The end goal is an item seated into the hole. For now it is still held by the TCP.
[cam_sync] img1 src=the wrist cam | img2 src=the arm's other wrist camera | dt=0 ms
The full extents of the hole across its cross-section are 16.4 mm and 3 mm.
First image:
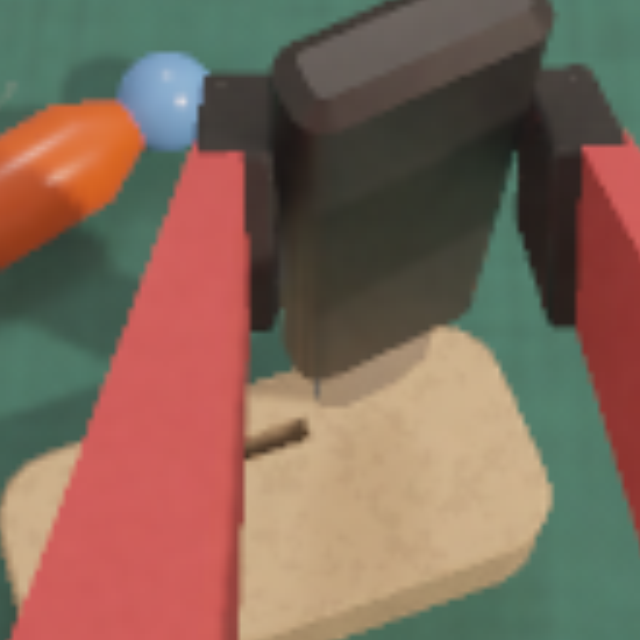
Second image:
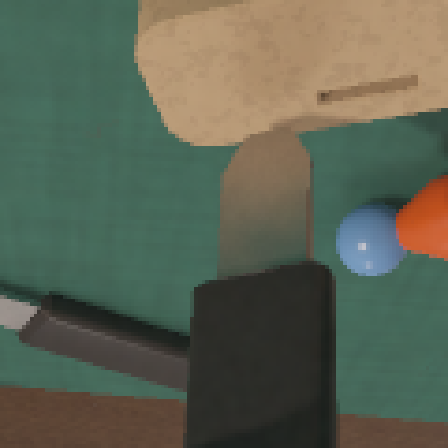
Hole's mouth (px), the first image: (249, 446)
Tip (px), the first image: (367, 392)
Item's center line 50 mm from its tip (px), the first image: (384, 263)
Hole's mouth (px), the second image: (368, 91)
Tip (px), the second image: (267, 132)
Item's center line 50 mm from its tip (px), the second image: (260, 386)
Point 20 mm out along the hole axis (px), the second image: (369, 190)
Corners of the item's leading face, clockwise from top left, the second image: (245, 136), (288, 125), (290, 129), (247, 140)
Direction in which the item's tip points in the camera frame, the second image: [0.09, -0.91, 0.41]
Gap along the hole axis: 4.8 mm
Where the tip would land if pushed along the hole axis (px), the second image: (268, 110)
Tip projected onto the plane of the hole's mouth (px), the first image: (367, 403)
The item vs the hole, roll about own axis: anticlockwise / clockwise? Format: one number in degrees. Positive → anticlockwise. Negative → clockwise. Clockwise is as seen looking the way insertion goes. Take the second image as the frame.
+6
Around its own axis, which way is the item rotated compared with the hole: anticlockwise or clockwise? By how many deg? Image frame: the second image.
Anticlockwise, 6°
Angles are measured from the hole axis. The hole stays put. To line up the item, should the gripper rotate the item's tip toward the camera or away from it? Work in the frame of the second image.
Rotate the tip 3° toward the camera.
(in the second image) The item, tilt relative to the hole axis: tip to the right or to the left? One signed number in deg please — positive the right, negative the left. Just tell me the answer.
0
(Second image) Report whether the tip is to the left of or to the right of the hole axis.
Left
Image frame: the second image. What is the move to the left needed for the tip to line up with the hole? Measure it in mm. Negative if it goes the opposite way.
-16.8
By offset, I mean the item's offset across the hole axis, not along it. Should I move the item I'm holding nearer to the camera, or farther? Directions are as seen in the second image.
I should move it nearer.
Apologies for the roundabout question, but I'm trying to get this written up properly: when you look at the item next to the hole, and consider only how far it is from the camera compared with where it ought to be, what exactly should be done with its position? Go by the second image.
Move it closer to the camera
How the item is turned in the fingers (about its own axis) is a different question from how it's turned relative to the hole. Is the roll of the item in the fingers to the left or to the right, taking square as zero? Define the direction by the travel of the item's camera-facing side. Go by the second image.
Left
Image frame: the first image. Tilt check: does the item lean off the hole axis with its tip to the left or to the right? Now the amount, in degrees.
0°
